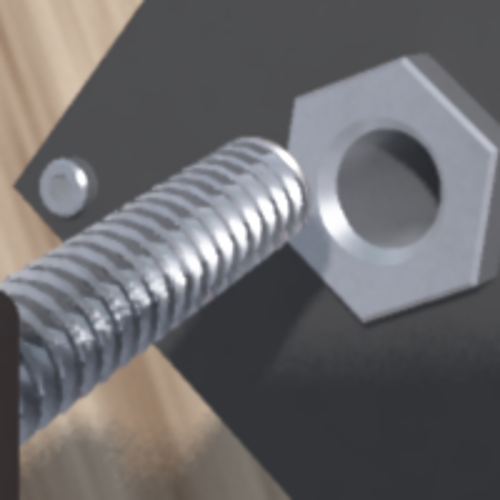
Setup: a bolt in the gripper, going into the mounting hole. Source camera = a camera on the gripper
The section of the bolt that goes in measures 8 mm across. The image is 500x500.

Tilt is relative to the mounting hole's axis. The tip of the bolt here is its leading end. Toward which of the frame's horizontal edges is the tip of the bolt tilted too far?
Toward the top edge

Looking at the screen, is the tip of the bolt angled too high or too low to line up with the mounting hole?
Too high

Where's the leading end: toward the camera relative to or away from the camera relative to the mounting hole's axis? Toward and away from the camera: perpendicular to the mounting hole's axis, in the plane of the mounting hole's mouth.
toward

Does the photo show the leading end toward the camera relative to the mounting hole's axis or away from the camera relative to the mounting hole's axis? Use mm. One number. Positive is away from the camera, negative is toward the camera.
-1.8
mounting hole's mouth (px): (380, 191)
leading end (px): (263, 188)
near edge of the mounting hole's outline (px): (431, 176)
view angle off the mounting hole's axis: 35°

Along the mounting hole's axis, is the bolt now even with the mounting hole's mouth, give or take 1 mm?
no
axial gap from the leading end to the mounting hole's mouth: 15.0 mm
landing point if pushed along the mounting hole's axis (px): (391, 152)
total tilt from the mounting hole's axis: 14°
